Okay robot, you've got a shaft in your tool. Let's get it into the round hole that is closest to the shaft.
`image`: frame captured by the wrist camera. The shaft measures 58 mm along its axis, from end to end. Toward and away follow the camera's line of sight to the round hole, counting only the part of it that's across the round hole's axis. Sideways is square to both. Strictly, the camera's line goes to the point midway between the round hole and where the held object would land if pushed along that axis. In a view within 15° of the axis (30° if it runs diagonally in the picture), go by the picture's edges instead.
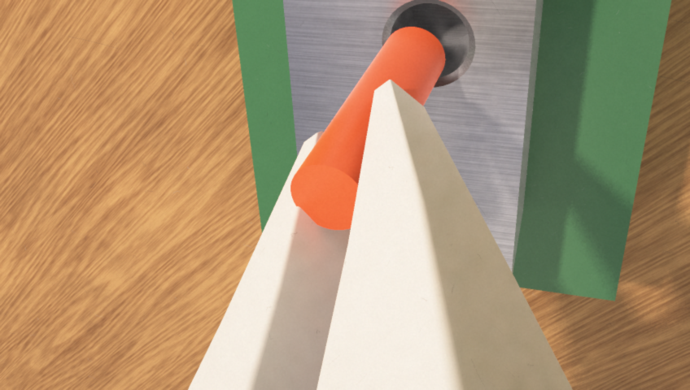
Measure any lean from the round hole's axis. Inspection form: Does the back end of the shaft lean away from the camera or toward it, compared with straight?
The back end leans 6° away from the camera.
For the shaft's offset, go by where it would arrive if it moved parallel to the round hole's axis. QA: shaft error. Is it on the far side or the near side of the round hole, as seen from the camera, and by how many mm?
Far side, 3.2 mm
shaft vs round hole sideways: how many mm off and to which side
1.6 mm, left
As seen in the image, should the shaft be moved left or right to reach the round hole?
Right
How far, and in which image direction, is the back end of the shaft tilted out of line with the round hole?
2° to the left
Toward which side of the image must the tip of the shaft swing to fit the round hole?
Left
